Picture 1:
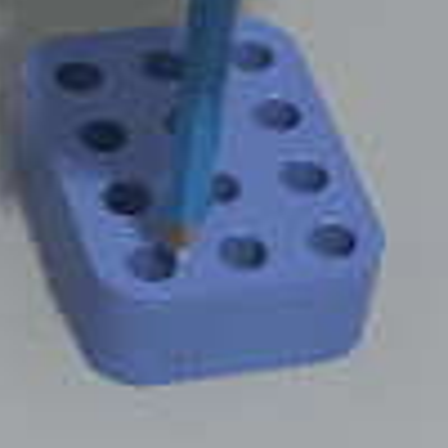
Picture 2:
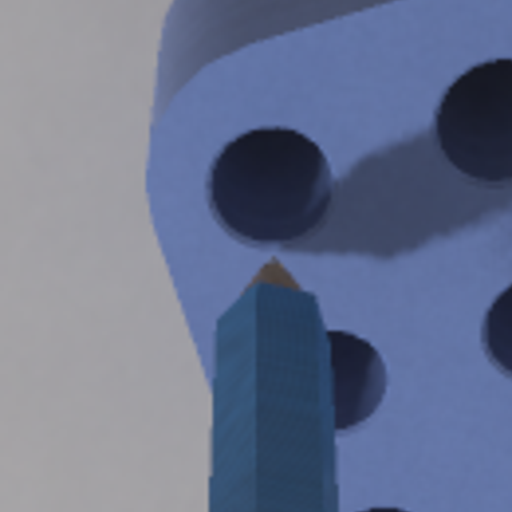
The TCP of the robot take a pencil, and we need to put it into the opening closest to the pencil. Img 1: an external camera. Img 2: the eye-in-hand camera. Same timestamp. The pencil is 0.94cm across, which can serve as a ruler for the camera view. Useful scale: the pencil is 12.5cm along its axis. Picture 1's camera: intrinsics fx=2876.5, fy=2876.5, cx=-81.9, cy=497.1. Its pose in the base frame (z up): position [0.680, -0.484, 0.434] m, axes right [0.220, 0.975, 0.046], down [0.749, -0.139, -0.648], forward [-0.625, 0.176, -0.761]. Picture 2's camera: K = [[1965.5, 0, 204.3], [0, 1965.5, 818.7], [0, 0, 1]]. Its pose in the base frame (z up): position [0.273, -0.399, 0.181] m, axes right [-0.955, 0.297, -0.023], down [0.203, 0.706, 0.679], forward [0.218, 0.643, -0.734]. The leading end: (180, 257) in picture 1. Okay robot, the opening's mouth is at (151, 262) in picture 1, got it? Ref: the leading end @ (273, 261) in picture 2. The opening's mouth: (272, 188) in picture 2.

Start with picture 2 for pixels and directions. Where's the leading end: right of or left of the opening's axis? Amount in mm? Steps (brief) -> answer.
Leading end at (273, 261), opening at (272, 188)
Gap along the axis ≈ 1.7 mm
Pushed straight in, it lands at (273, 252)
Its miss has a component of 0.8 px right
Scale that way ≈ 11.9 px/mm
Offset = 0.8 / 11.9 = 0.1 mm
=> 0.1 mm right
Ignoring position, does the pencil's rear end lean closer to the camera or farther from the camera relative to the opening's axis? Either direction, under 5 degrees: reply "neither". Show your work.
Leading end at (273, 261)
30 mm back along its center line: (274, 446)
If it were straight, that would be at (274, 454)
The difference has a component of 7.7 px closer to the camera
At about 11.78 px/mm, that's 7.7 / 11.78 = 0.7 mm
Its rear end leans asin(0.7 / 30) = 1° that way, so its leading end points farther from the camera
=> neither
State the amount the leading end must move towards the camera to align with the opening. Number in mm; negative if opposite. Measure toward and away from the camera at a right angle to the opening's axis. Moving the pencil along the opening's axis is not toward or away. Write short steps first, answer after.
Picture 2: leading end at (273, 261), opening at (272, 188)
Picture 1: leading end at (180, 257), opening at (151, 262)
Let g be the gap along the axis, d the offset away from picture 2's camera, and s the offset to the right in picture 2
s ≈ 0.1 mm
In picture 2 it looks 5.9 mm out along the axis: 0.42 g + 0.91 d = 5.9
In picture 1 it looks 1.7 mm out along the axis: 0.71 g + 0.07 d + 0.7 s = 1.7
Solving: g = 1.7 mm, d = 5.7 mm
=> 5.7
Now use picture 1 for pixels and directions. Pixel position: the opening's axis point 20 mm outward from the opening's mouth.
(162, 189)
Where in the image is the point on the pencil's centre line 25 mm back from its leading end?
(192, 166)
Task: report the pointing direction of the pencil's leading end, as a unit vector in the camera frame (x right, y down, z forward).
[-0.02, 0.65, 0.76]
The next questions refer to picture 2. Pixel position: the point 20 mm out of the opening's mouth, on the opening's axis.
(272, 305)
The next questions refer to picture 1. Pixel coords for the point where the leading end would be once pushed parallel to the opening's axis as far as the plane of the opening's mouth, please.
(179, 264)
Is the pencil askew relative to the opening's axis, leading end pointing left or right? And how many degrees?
1 degree right
